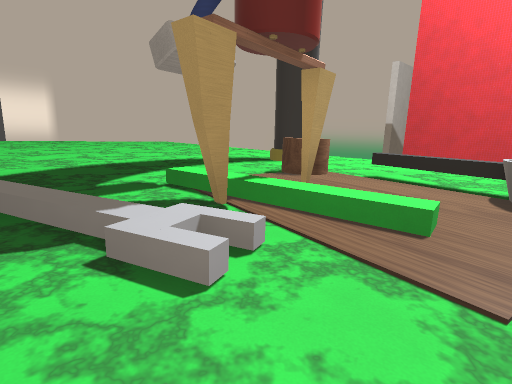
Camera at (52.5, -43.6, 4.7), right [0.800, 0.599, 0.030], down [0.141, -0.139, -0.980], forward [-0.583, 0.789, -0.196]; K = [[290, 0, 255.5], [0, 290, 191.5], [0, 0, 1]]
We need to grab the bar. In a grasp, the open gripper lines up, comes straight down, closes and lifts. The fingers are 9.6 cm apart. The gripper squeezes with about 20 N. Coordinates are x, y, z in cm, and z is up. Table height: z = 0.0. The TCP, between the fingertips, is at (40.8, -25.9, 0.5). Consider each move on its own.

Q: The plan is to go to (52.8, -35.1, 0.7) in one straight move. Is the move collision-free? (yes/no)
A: no

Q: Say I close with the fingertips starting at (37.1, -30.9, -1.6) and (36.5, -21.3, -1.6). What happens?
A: A finger hits the table on the way in.

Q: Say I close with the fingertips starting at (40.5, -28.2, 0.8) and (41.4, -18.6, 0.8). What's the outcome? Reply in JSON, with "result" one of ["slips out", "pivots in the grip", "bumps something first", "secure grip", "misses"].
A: {"result": "secure grip"}
